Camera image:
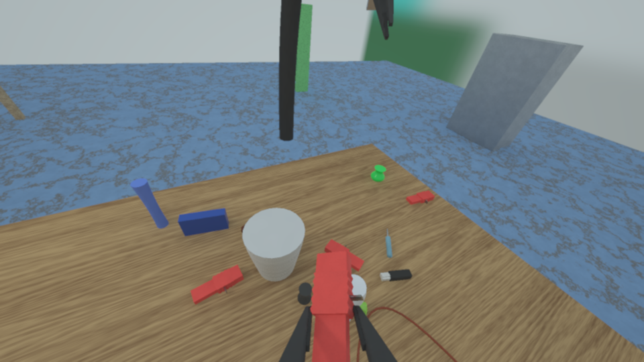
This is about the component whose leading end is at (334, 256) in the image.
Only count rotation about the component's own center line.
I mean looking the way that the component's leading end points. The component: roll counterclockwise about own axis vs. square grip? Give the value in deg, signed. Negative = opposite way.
19
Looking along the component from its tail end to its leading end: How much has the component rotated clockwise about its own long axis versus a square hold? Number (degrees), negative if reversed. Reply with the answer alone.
-19
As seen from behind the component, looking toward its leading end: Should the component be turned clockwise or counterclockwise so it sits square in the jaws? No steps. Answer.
clockwise
